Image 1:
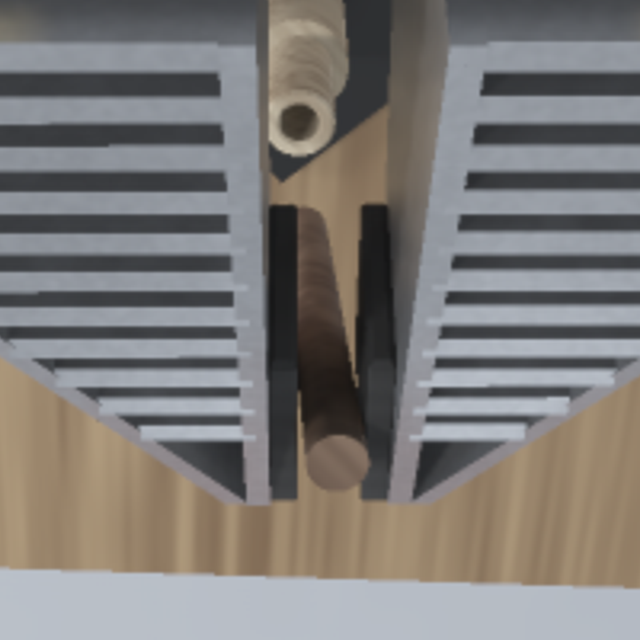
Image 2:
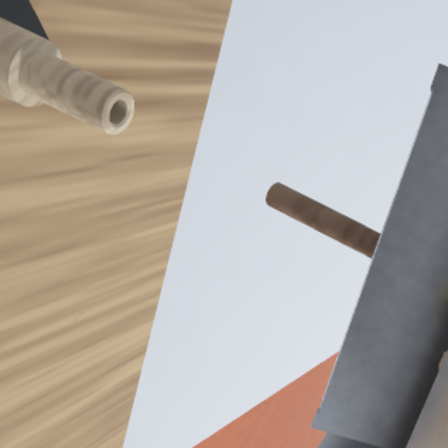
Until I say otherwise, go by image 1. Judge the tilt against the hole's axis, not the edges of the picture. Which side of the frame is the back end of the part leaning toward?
Right
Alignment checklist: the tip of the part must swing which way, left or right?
right
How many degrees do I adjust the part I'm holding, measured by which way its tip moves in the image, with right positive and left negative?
2°
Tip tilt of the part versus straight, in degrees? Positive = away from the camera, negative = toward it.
+9°
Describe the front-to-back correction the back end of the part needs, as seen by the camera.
Leaning away from the camera
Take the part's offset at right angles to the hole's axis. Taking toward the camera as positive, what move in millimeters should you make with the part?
-4 mm
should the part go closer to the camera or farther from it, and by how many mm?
farther from the camera, 4 mm
